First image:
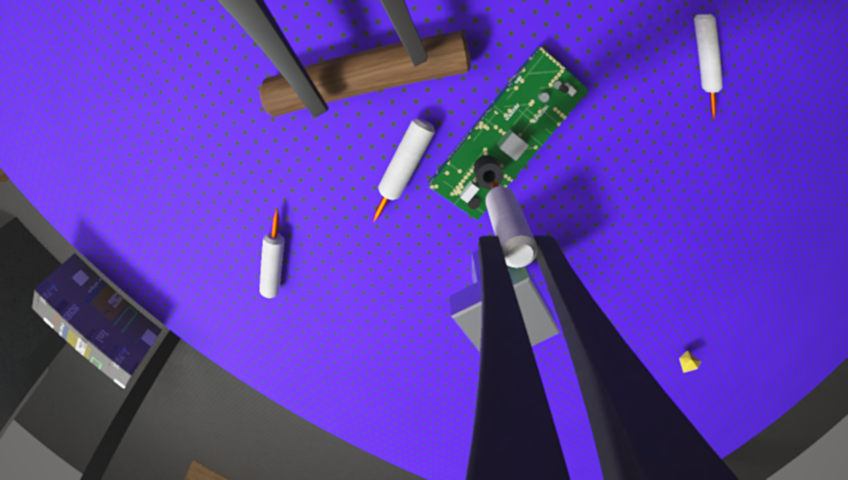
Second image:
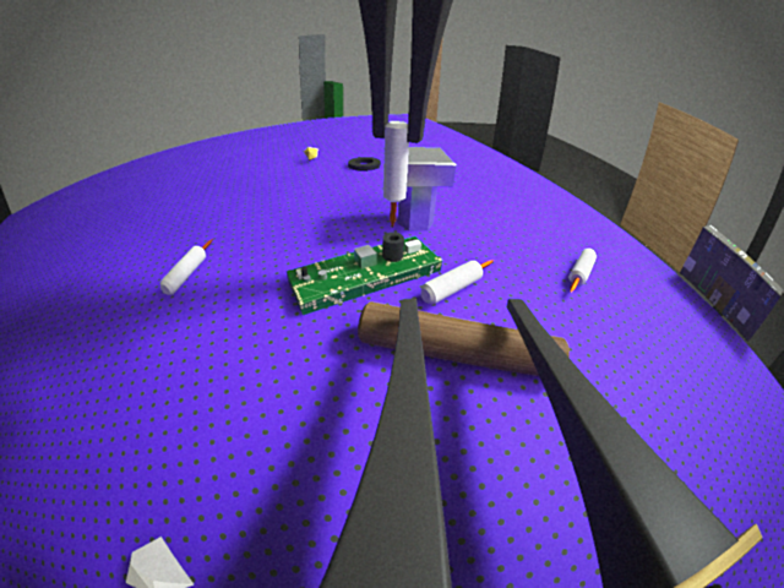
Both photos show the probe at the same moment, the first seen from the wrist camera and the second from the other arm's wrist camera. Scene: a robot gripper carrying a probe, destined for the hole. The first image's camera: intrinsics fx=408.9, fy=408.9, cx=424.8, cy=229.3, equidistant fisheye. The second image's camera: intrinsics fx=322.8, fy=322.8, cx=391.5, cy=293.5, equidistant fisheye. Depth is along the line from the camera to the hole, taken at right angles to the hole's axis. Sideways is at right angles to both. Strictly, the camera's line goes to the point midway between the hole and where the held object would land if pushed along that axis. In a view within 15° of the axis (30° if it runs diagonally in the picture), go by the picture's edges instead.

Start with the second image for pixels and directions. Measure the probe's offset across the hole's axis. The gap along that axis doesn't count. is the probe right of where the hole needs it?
no
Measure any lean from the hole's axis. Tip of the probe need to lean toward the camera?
No
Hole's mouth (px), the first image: [489, 176]
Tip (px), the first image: [493, 180]
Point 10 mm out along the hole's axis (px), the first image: [493, 184]
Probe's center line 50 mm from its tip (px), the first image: [514, 238]
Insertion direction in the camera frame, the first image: [0.00, -0.47, 0.88]
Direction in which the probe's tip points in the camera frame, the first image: [0.00, -0.50, 0.86]
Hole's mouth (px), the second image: [393, 237]
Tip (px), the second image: [392, 227]
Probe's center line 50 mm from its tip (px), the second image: [396, 142]
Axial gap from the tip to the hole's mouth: 6.6 mm
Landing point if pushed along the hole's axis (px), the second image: [392, 237]
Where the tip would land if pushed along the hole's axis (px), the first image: [491, 175]
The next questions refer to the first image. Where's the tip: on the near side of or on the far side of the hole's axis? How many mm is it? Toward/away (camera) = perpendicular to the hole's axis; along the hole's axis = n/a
Near side, 0.1 mm
